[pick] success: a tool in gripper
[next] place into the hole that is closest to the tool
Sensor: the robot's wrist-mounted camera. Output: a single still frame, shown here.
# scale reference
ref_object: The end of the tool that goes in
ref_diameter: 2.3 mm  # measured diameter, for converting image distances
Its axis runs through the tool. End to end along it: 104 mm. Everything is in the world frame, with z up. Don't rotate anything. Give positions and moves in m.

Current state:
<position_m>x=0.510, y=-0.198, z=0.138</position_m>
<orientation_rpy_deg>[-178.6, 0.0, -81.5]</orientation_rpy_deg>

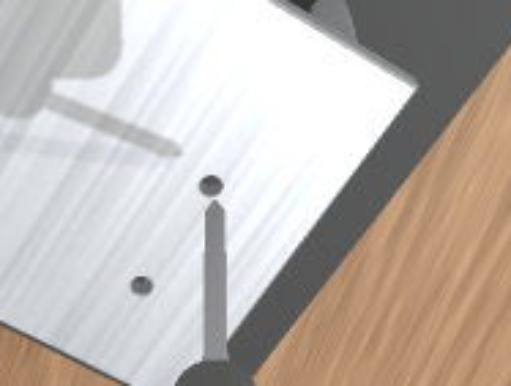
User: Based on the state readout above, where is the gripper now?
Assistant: x=0.510, y=-0.198, z=0.138
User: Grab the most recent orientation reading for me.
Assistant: [-178.6, 0.0, -81.5]
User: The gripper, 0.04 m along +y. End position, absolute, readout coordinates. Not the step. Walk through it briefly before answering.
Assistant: Now at x=0.510, y=-0.198, z=0.138
Move by x=0.000, y=0.040, z=0.000
x: 0.510 + 0.000 = 0.510
y: -0.198 + 0.040 = -0.158
z: 0.138 + 0.000 = 0.138
Answer: x=0.510, y=-0.158, z=0.138
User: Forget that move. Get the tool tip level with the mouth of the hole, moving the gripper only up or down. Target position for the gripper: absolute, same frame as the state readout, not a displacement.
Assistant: x=0.510, y=-0.198, z=0.129
